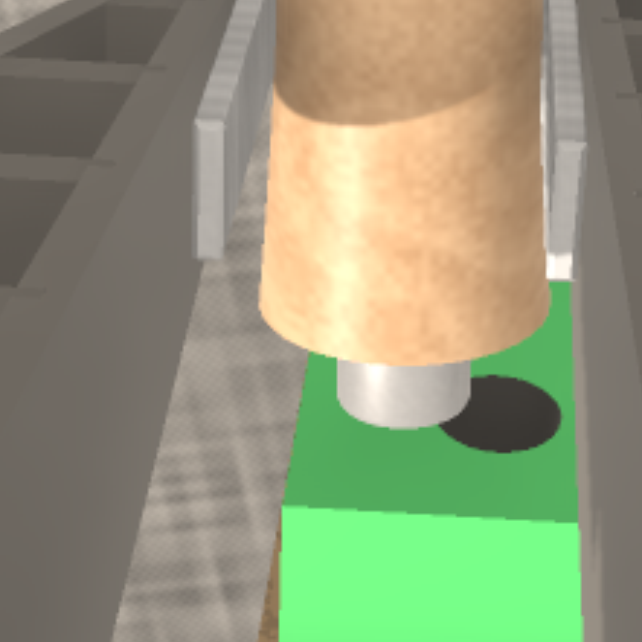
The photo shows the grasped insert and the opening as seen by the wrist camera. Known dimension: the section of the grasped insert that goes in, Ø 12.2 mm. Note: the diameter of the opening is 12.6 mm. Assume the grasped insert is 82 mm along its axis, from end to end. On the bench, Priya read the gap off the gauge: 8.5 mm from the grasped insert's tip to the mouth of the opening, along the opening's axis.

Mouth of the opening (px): (497, 412)
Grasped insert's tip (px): (403, 397)
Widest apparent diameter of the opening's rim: 128 px
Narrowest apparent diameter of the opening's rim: 76 px
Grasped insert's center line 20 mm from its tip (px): (406, 189)
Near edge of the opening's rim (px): (496, 452)
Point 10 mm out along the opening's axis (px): (503, 324)
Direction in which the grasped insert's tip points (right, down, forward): [-0.02, 0.98, 0.20]
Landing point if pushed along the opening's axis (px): (399, 475)
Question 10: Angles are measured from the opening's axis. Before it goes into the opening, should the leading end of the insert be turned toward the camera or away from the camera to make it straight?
away
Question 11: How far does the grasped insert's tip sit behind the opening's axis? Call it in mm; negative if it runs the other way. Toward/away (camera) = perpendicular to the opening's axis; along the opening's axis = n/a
-10.6
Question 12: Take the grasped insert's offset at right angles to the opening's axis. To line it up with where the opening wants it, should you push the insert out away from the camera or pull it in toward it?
Push out
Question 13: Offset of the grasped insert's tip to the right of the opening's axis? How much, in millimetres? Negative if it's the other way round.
-8.9
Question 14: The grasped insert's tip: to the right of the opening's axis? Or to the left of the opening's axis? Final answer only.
Left
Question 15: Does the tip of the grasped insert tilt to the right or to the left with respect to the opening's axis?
Right
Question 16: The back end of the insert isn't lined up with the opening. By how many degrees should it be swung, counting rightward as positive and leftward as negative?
+2°
